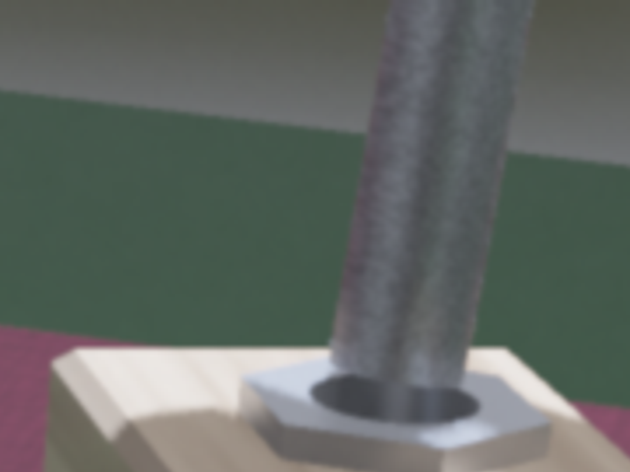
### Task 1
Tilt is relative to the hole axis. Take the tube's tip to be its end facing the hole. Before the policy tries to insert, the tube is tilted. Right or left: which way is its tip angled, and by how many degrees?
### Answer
Left, 4 degrees
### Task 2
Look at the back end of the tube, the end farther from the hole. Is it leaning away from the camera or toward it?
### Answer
Away
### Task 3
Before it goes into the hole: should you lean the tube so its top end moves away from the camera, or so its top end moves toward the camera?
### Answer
toward
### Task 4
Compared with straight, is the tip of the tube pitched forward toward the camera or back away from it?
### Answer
The tip is pitched forward toward the camera.
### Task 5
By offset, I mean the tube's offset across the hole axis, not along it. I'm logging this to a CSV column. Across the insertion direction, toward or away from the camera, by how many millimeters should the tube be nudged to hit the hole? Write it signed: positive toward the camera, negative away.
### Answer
3.7
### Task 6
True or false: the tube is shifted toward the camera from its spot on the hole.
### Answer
False
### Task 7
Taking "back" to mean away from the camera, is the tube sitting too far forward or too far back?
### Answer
too far back
